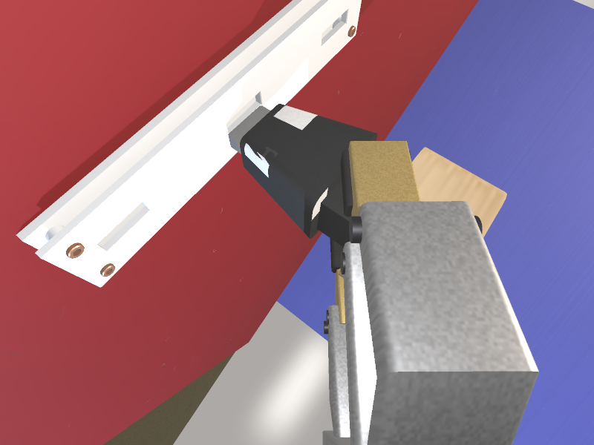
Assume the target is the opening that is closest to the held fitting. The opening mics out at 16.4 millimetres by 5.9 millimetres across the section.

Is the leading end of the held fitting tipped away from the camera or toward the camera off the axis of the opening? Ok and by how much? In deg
away, 1°
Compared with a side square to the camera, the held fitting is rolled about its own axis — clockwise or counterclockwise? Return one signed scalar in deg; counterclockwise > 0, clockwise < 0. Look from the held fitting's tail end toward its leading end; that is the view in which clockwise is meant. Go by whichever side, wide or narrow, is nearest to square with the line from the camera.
-31
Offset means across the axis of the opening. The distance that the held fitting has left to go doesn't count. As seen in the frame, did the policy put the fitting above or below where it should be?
Below
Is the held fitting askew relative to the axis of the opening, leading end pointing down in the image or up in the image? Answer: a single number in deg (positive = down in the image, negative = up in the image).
0
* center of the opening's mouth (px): (244, 113)
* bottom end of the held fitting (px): (245, 125)
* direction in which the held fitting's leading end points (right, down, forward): [-0.79, -0.55, 0.26]
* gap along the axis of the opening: 3 mm
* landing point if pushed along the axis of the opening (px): (238, 120)
